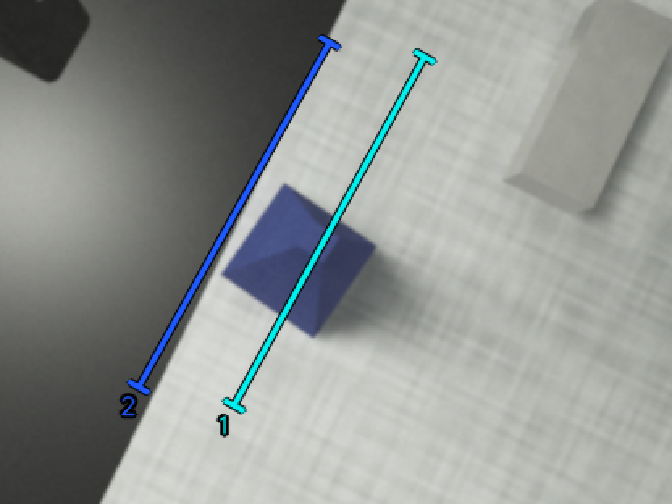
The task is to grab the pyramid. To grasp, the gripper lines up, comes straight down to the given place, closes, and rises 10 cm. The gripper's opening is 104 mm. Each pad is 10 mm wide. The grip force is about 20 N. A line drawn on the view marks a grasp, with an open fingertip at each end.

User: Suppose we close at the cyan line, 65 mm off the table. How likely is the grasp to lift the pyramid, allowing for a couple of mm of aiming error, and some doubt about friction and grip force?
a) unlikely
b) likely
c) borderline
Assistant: b
